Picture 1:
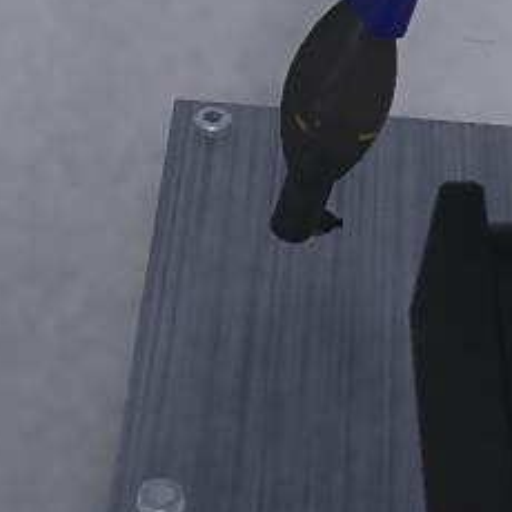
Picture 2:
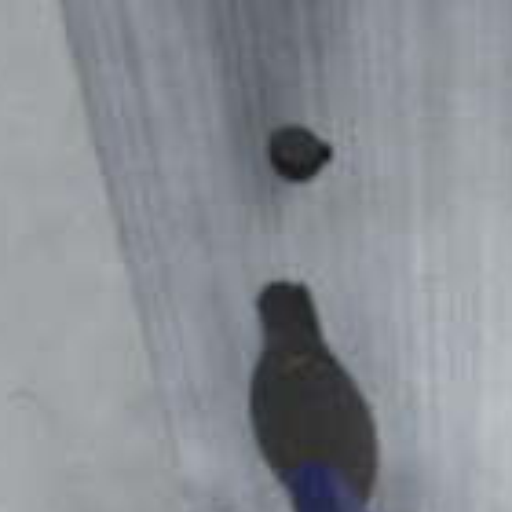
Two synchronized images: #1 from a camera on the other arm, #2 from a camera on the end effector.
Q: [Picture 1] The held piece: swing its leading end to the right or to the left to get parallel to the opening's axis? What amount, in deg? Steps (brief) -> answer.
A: Leading end at (290, 229)
30 mm back along its center line: (362, 22)
If it were straight, that would be at (309, 14)
The difference has a component of 53.5 px to the right
At about 9.62 px/mm, that's 53.5 / 9.62 = 5.6 mm
Its rear end leans asin(5.6 / 30) = 11° that way, so its leading end points to the left
=> 11° right

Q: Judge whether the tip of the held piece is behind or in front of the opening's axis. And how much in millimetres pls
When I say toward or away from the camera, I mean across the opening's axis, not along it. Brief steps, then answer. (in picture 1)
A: Picture 1: leading end at (290, 229), opening at (313, 220)
Picture 2: leading end at (279, 302), opening at (296, 154)
Let g be the gap along the axis, d the offset away from picture 1's camera, and s the offset to the right in picture 1
s ≈ -2.7 mm
In picture 1 it looks -1.3 mm out along the axis: 0.75 g + 0.66 d + 0.01 s = -1.3
In picture 2 it looks 13.2 mm out along the axis: 0.45 g - 0.88 d - 0.14 s = 13.2
Solving: g = 7.7 mm, d = -10.6 mm
=> 10.6 mm in front

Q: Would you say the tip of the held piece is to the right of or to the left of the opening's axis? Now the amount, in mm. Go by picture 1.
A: 2.7 mm left

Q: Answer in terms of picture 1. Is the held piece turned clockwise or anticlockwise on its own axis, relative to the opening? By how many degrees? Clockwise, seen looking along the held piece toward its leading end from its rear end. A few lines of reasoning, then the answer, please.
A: Across its leading end, its midline runs from (268, 232) to (311, 226)
Matched to the opening, that would run from (266, 223) to (314, 234)
So it's rolled about 28° anticlockwise
=> 28° anticlockwise
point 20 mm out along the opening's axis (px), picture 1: (327, 90)
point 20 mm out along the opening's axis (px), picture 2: (291, 270)
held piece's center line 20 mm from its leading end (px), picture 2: (312, 423)
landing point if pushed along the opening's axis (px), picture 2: (282, 260)
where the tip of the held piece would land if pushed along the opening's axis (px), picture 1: (285, 277)

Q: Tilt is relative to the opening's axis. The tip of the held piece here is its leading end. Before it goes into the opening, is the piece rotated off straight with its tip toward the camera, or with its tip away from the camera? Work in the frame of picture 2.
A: It's rotated with its tip away from the camera.
